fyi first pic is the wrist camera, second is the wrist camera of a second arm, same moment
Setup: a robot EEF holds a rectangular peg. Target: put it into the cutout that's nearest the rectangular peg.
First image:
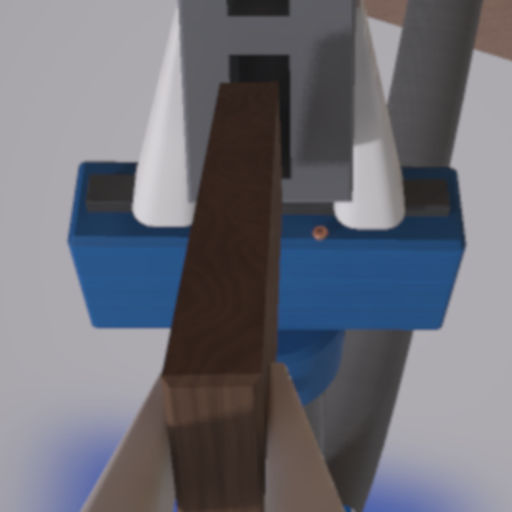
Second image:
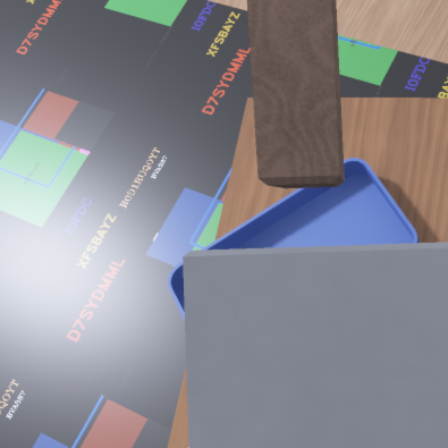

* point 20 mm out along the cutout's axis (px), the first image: (257, 140)
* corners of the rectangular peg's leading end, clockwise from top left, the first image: (225, 85), (273, 85), (277, 192), (232, 193)
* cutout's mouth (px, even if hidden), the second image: (318, 254)

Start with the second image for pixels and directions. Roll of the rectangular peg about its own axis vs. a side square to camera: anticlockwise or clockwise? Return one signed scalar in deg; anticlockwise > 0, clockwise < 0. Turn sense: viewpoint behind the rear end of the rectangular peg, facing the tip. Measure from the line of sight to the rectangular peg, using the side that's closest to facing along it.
-5
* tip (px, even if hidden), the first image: (252, 141)
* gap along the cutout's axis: 12.8 mm
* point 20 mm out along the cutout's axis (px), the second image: (315, 149)

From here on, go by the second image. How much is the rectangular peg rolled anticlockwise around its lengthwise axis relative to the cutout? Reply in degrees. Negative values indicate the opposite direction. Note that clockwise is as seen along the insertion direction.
1
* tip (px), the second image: (306, 186)

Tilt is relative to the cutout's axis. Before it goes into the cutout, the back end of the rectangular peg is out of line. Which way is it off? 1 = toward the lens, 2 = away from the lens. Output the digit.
1

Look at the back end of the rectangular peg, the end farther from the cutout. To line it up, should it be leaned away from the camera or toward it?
Away
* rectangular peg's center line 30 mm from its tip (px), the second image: (297, 19)
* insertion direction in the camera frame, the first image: [-0.05, -0.38, 0.92]
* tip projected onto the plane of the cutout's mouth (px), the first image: (254, 126)
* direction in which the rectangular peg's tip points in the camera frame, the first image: [-0.04, -0.50, 0.86]

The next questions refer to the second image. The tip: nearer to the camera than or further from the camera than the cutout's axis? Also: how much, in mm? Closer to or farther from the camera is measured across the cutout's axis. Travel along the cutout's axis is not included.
nearer, 2.0 mm

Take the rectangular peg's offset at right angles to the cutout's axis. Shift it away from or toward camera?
Away
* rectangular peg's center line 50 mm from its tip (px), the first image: (241, 245)
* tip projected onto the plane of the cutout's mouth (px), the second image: (309, 254)
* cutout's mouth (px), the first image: (260, 118)

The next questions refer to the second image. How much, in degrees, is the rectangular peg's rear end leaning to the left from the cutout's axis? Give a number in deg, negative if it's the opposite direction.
1
